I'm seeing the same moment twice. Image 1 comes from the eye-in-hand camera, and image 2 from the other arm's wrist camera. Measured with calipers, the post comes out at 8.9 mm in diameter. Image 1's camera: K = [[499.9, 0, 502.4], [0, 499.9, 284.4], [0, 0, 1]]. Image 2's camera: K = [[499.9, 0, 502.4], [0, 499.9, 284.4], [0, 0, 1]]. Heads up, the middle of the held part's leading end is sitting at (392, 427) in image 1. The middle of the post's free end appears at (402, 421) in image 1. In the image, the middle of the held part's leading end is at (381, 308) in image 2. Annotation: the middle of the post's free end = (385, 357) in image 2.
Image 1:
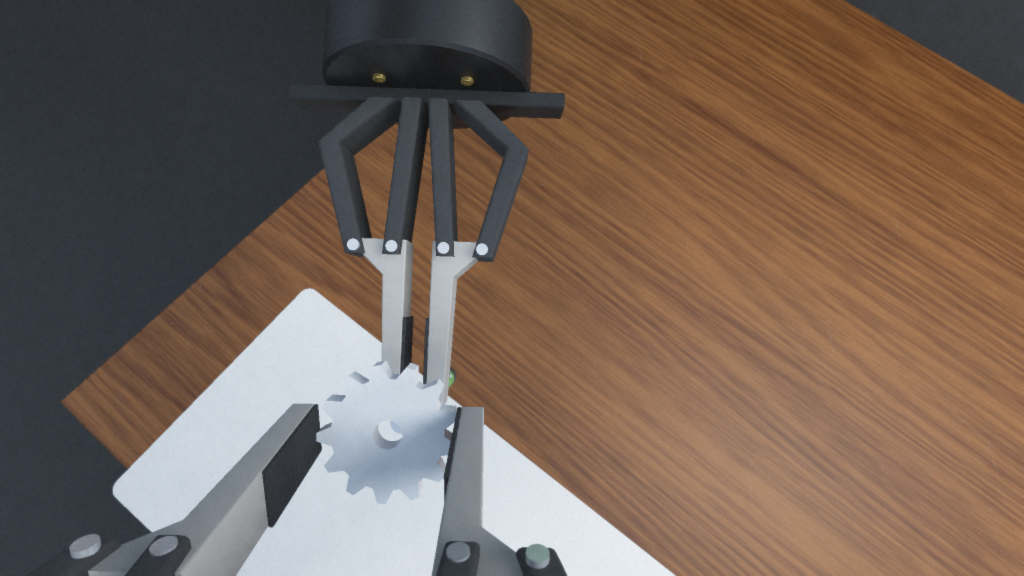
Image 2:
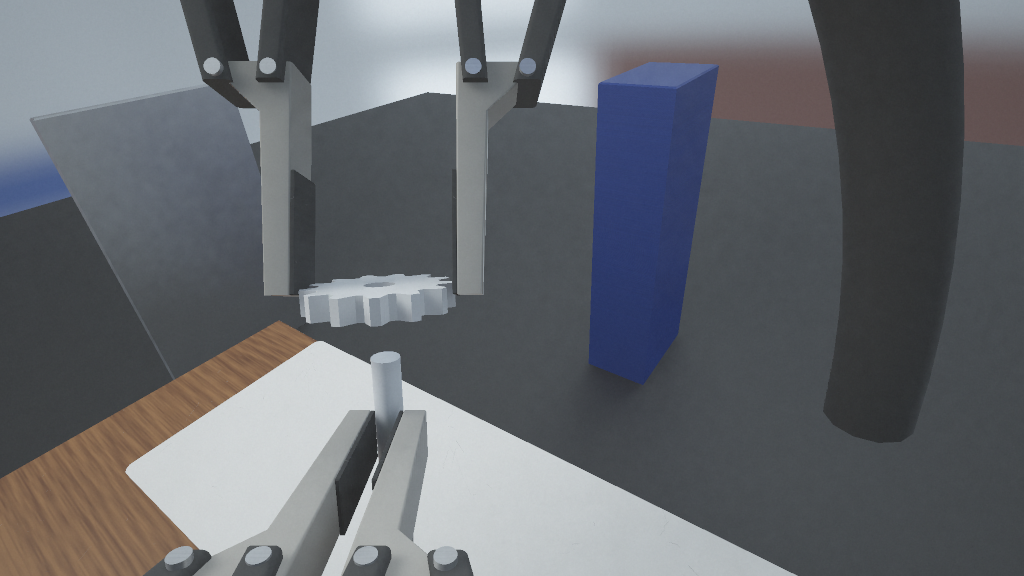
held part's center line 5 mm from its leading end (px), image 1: (389, 432)
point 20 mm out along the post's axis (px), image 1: (389, 434)
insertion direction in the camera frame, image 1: [0.01, 0.07, 1.00]
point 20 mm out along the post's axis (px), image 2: (381, 294)
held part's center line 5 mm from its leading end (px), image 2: (379, 292)
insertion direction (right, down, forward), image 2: [0.00, 0.96, 0.27]
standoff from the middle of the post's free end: 16.0 mm
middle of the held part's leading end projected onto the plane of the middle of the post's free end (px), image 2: (384, 359)
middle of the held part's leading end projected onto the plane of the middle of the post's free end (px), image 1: (402, 417)

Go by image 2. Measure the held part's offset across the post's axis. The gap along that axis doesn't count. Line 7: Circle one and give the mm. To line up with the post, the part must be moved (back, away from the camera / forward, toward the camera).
Back, away from the camera, 1.4 mm

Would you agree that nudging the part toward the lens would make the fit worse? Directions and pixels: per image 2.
Yes

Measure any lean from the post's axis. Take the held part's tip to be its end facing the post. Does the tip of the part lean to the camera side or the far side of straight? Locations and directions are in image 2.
It leans to the camera side, by 7°.

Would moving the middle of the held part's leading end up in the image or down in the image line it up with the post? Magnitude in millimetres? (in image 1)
down, 1.4 mm

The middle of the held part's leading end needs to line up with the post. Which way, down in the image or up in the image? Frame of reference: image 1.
down
